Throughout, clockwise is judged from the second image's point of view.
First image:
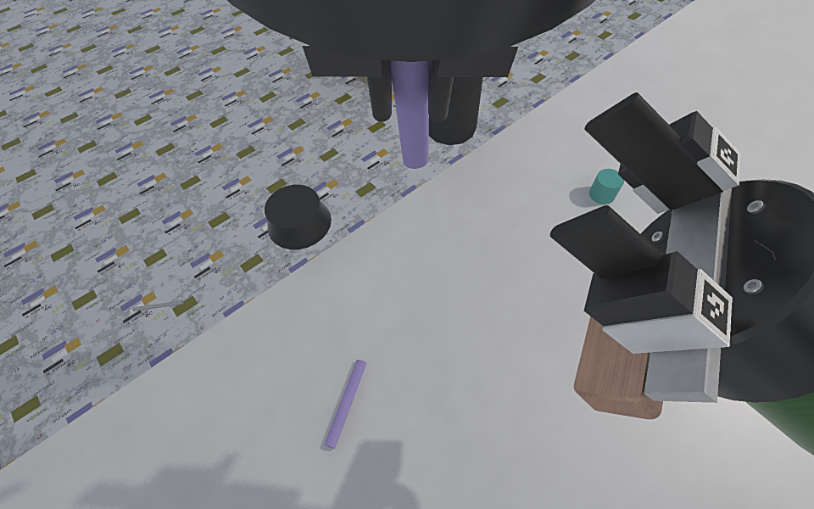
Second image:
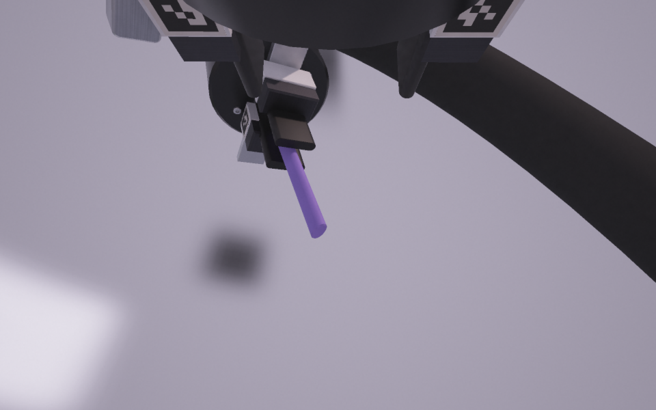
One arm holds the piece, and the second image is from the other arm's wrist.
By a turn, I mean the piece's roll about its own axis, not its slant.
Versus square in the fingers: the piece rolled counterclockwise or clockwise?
Clockwise
